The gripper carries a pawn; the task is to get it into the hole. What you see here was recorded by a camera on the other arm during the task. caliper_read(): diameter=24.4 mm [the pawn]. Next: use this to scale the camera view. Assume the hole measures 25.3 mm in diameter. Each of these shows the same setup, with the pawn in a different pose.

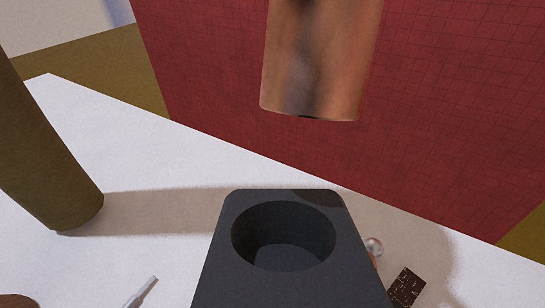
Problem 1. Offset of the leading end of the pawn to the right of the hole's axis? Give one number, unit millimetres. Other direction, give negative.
4.9

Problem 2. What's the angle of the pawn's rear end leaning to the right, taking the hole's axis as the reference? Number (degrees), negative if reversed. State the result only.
5.9

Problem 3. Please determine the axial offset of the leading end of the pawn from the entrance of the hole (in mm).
26.0

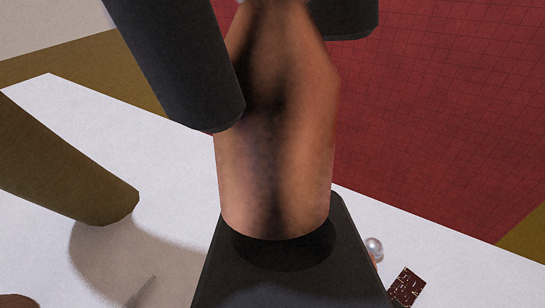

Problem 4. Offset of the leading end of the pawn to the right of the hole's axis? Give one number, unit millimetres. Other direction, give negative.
-2.0

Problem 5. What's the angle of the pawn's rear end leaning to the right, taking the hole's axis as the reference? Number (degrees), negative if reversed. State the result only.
-0.6

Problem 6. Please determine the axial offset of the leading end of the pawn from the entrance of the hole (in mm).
7.4

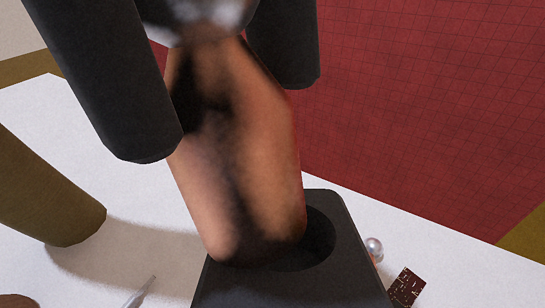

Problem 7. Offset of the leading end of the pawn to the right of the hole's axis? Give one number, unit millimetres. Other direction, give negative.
-6.6

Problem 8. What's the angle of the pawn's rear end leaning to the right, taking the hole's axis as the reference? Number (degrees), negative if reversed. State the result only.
-9.3

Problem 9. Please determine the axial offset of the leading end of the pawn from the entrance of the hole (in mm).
2.6

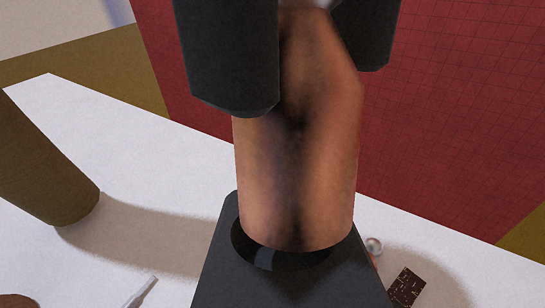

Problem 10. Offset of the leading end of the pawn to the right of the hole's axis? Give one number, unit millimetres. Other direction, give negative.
2.7

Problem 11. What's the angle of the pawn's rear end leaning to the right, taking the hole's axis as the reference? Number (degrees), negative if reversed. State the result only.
-1.8

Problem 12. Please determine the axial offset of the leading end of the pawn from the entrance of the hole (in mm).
6.1

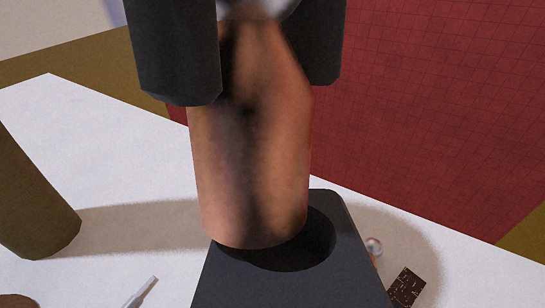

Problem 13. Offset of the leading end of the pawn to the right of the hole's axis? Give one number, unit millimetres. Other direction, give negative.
-6.7

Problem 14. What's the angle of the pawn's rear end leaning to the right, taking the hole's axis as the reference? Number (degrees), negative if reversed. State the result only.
0.0

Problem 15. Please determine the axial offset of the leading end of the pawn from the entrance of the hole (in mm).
4.7

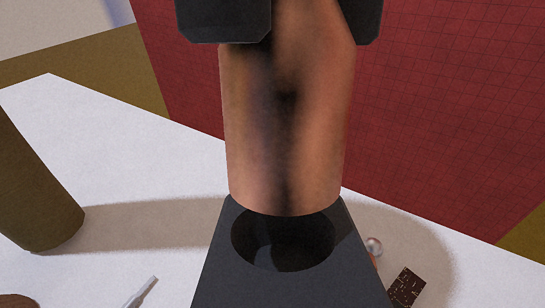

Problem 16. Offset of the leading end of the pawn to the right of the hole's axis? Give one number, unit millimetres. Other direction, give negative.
0.0

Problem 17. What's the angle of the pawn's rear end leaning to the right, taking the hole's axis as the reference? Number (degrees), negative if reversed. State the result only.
0.0

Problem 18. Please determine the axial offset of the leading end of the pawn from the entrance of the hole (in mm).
12.4

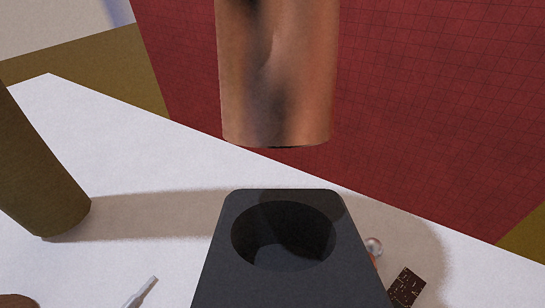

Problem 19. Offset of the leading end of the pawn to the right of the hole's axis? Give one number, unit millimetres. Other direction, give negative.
-1.5

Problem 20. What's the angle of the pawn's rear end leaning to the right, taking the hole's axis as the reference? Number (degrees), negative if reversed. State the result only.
-1.0

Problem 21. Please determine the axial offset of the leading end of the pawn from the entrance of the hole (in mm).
22.2

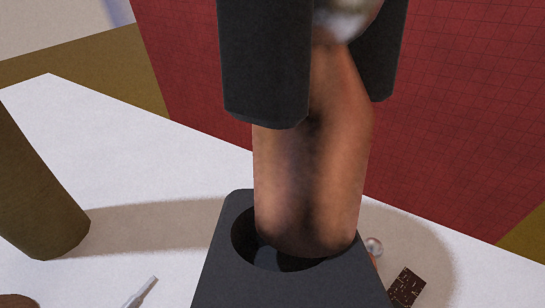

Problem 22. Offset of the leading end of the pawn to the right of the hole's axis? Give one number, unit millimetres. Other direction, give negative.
5.0

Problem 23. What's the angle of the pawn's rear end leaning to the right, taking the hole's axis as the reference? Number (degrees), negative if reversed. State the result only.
0.3

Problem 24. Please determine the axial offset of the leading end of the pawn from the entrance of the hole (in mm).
1.2
